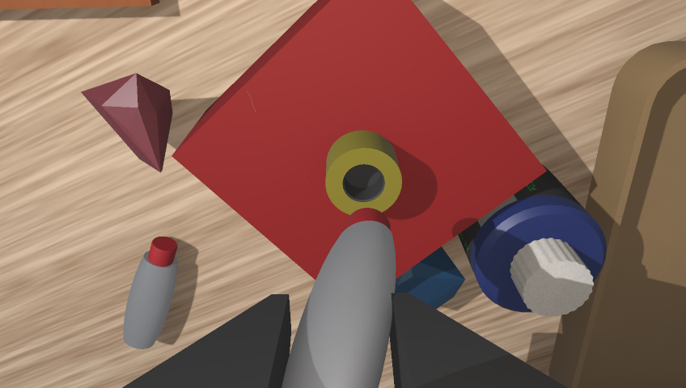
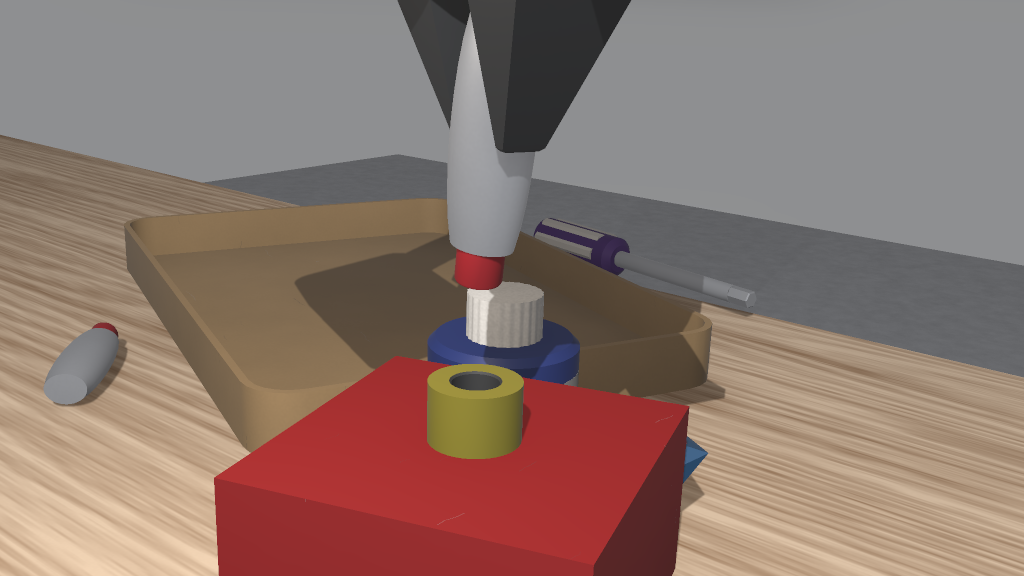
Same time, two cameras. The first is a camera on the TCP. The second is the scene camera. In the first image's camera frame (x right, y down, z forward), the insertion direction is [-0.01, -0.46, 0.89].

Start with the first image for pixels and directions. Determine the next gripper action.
Tilt the grasped insert's back end 10° right, pivoting on its tip. Then slide it straight in.
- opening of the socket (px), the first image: (363, 183)
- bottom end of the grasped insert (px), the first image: (368, 226)
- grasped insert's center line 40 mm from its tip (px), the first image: (335, 359)
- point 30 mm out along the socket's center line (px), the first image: (370, 247)
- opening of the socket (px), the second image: (475, 380)
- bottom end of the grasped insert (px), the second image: (478, 279)
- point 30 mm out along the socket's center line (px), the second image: (479, 237)
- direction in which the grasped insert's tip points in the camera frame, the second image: [-0.11, 0.89, 0.43]
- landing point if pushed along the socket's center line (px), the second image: (475, 380)
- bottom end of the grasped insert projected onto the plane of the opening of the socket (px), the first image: (363, 183)

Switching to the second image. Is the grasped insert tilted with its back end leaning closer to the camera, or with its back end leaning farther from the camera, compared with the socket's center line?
closer

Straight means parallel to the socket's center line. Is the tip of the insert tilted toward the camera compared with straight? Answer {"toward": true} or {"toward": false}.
{"toward": false}
